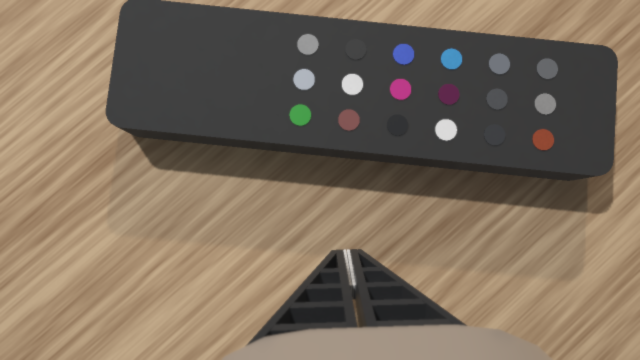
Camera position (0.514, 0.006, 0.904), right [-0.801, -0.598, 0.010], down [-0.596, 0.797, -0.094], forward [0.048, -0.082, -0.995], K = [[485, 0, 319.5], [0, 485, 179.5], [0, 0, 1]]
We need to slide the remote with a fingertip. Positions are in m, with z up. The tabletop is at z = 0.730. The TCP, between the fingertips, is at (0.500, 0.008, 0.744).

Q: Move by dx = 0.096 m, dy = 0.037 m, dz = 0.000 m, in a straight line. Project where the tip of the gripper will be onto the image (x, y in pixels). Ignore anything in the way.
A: (46, 172)

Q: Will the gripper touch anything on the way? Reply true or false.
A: false
